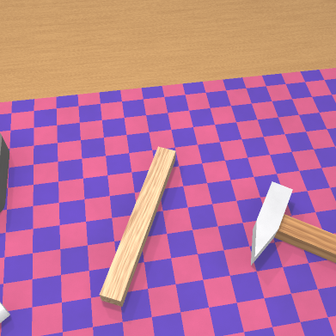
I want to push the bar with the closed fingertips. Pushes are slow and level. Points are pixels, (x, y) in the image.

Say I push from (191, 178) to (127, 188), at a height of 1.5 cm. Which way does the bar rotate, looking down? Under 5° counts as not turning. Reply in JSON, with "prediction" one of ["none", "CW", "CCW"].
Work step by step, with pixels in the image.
In the image, it goes mostly left.
The center of mass is at (141, 219).
The push's line passes above the center of mass.
Pushing left, above the center of mass, turns it counterclockwise.
Answer: {"prediction": "CCW"}
